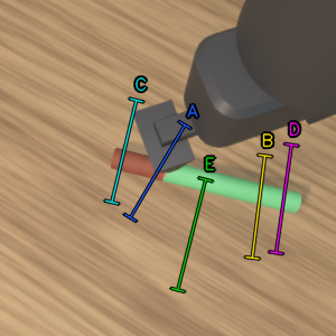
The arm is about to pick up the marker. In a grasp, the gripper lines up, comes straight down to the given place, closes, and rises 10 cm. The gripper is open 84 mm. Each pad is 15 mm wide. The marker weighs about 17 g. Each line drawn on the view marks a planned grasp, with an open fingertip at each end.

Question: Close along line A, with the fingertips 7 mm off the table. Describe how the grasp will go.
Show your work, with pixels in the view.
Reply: Open fingertips: [130, 217] and [184, 125]
Way in: clear.
The fingers overlap it by 9 mm from their tips.
Width at the pads: 20 mm
Once gripped, the pads press on it head-on.
Weight: about 17 g
Center of mass: [203, 180], 33 mm horizontally from the middle of where it's gripped
The pads can hold that.
Answer: It's held firmly, and lifts cleanly.
